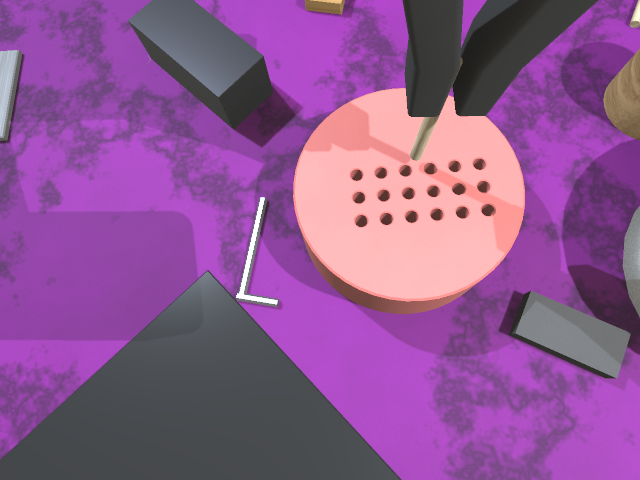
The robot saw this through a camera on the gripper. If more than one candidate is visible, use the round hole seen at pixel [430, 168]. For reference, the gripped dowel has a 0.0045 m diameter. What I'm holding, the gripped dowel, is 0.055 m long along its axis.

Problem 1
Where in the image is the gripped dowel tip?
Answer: [415, 155]
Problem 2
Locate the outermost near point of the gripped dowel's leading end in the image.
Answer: [414, 160]
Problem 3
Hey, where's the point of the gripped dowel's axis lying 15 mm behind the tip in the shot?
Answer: [423, 135]
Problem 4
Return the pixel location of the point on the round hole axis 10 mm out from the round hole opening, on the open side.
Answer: [434, 156]
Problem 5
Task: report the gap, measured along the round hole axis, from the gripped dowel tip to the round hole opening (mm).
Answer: 6
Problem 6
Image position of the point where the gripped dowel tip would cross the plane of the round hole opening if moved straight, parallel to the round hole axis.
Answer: [413, 162]
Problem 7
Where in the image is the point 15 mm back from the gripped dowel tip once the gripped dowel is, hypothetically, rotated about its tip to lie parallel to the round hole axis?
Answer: [421, 135]
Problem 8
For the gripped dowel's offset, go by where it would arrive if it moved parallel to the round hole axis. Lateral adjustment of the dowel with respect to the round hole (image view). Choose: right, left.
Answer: Right
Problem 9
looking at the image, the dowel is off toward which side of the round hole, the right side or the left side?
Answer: the left side
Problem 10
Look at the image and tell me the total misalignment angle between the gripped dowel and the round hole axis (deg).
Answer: 3
